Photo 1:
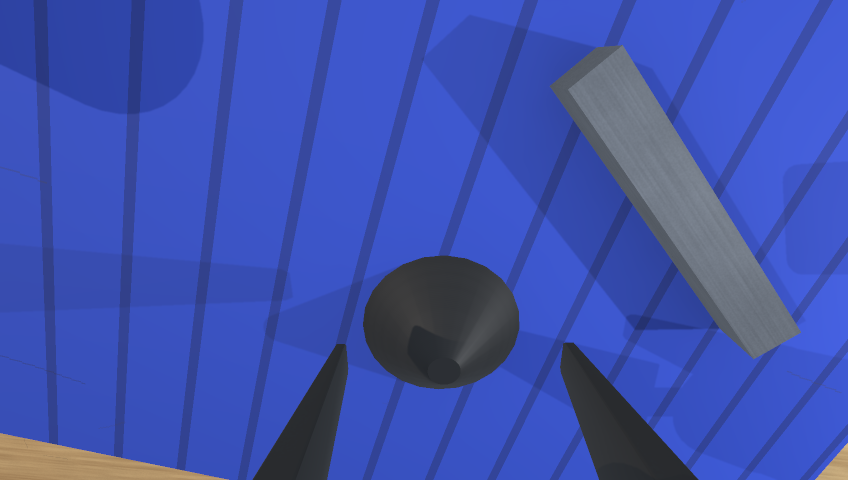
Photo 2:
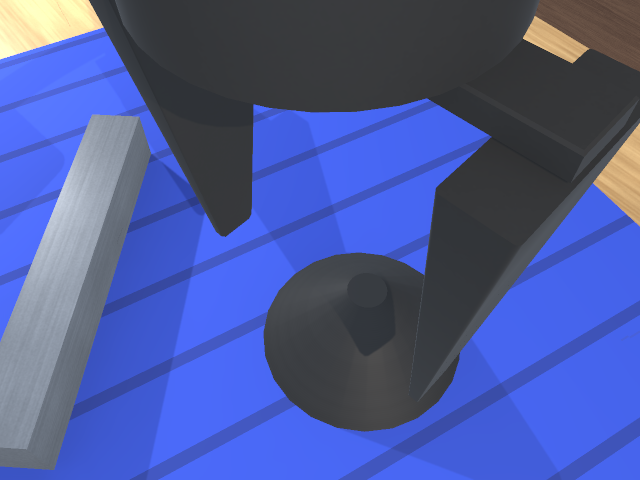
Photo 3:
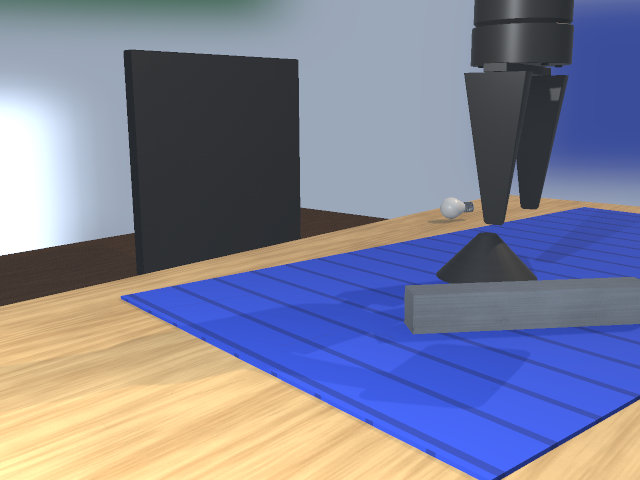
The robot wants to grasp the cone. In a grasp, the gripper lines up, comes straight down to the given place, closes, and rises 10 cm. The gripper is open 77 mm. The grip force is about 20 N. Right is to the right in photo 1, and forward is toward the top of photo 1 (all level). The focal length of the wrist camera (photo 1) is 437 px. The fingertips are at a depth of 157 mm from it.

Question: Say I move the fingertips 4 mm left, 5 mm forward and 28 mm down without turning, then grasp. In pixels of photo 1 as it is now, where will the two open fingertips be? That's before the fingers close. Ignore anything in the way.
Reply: (347, 305) and (533, 303)

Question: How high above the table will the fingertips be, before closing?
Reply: 20 mm

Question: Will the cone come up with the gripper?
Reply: No
